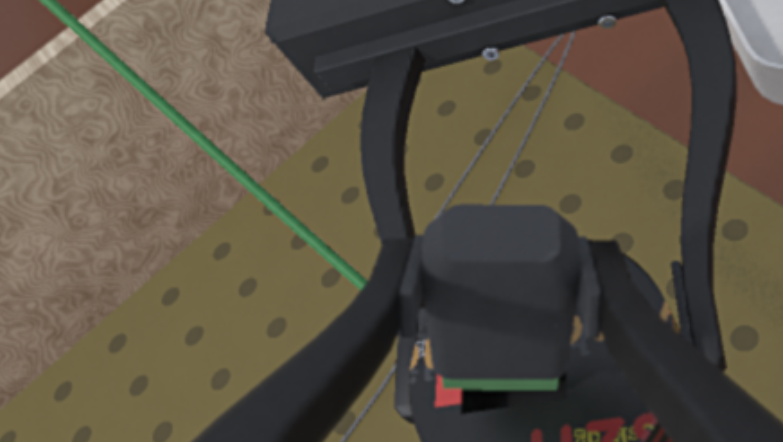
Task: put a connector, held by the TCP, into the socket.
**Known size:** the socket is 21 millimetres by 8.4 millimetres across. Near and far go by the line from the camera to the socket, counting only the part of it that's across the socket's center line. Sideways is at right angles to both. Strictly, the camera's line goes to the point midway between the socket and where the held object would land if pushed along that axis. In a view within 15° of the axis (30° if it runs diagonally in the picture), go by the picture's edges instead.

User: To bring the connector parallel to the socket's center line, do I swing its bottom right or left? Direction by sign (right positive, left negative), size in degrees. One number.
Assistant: 16

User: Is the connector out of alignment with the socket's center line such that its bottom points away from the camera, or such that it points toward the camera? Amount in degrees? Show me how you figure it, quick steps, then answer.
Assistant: Bottom at (499, 369)
30 mm back along its center line: (500, 286)
If it were straight, that would be at (431, 290)
The difference has a component of 35.2 px toward the camera
At about 5.06 px/mm, that's 35.2 / 5.06 = 7.0 mm
Its back end leans asin(7.0 / 30) = 13° that way, so its bottom points away from the camera
=> 13° away

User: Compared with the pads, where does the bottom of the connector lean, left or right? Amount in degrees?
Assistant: 0°

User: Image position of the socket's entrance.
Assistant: (512, 385)

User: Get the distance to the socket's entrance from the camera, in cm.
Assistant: 17.5 cm

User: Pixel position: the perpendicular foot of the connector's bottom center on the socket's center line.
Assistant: (499, 370)

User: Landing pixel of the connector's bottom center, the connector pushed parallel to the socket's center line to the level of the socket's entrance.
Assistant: (512, 384)
